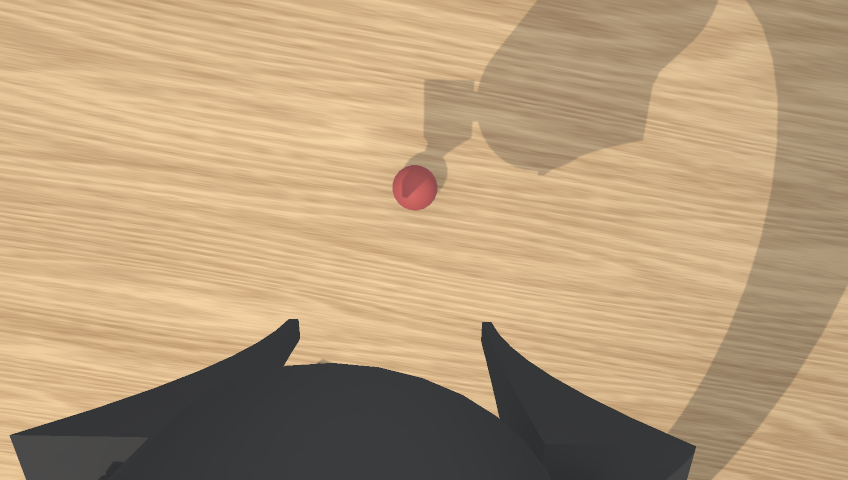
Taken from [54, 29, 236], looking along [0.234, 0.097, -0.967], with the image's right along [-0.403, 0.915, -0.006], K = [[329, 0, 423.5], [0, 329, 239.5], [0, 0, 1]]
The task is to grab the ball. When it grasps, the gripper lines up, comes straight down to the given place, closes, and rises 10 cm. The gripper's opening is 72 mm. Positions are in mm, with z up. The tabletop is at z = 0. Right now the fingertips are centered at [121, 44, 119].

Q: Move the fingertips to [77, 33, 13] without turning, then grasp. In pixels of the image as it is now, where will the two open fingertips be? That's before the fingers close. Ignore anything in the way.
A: [363, 188] and [470, 190]

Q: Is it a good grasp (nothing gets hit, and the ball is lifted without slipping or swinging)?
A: Yes.

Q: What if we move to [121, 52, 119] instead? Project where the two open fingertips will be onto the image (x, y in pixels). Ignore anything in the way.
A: [319, 336] and [500, 338]

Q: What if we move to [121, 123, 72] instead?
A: [466, 336] and [595, 338]

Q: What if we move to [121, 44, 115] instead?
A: [303, 322] and [479, 325]

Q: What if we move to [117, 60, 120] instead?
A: [340, 337] and [522, 340]

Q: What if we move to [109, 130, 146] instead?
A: [527, 434] and [743, 437]

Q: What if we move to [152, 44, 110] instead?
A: [285, 375] and [447, 377]

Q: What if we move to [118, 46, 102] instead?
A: [320, 304] and [482, 307]

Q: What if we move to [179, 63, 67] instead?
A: [332, 375] and [453, 377]
